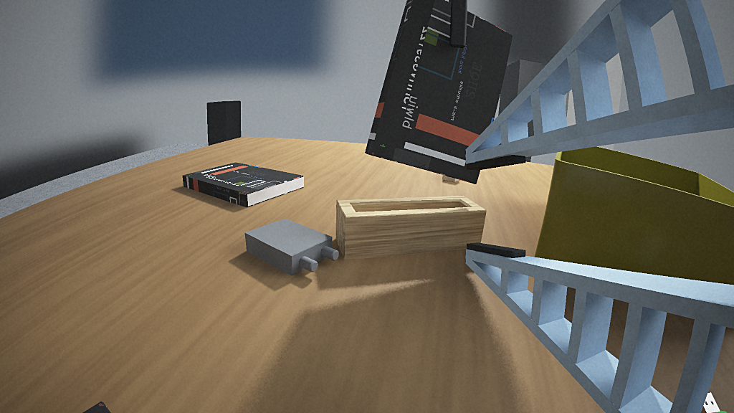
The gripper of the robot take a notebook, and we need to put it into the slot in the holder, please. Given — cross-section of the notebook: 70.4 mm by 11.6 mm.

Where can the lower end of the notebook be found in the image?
(423, 169)
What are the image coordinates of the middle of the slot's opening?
(413, 204)
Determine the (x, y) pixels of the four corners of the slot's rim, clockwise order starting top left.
(351, 203), (459, 199), (470, 206), (356, 211)
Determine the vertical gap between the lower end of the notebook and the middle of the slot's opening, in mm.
22 mm
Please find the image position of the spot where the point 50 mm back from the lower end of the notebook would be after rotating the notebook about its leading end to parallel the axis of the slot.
(430, 83)
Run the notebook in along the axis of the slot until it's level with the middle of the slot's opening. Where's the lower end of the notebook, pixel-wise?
(419, 204)
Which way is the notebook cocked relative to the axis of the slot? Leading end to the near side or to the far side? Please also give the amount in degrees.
Near side, 11°
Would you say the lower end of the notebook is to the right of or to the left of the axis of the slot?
Right
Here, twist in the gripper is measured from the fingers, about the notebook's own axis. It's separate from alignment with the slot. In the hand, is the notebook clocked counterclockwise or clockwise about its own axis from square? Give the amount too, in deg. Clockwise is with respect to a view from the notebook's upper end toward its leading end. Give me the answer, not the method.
Counterclockwise, 23°
